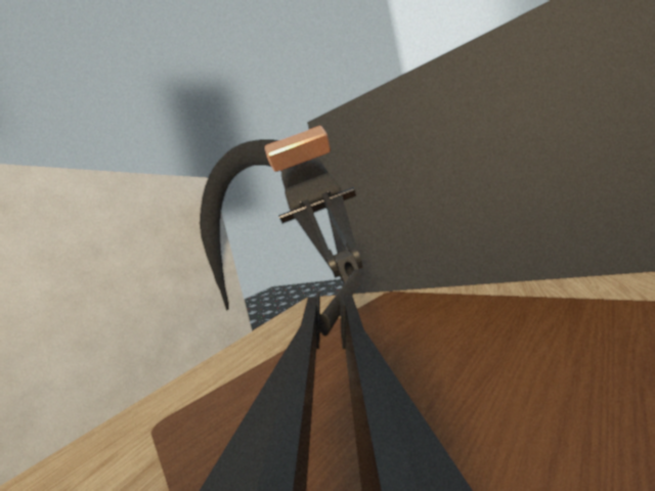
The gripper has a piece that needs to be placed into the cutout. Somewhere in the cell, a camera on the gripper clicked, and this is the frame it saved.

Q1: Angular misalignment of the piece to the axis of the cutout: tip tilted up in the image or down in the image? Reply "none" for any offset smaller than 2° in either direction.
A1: Up

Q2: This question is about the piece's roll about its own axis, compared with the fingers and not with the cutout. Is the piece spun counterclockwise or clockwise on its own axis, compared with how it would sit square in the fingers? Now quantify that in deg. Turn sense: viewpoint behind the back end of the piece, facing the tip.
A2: Counterclockwise, 1°

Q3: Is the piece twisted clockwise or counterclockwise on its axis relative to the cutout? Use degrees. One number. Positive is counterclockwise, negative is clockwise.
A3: -20

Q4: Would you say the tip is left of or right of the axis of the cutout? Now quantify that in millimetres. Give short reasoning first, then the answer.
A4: Tip at (357, 277), cutout at (349, 269)
Gap along the axis ≈ 22.5 mm
Pushed straight in, it lands at (351, 270)
Its miss has a component of 2.0 px right
Scale that way ≈ 1.27 px/mm
Offset = 2.0 / 1.27 = 1.6 mm
Final answer: Right, 1.6 mm

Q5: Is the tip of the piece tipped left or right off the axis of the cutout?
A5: Right

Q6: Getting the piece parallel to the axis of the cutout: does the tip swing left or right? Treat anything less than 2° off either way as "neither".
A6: Left

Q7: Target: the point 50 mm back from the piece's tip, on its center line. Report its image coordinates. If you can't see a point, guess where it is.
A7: (332, 313)

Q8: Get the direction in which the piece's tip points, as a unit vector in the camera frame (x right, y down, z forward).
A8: [0.36, -0.27, 0.89]

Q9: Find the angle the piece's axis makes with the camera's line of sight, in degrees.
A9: 27°

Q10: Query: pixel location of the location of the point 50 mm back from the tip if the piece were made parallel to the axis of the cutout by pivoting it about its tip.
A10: (376, 301)
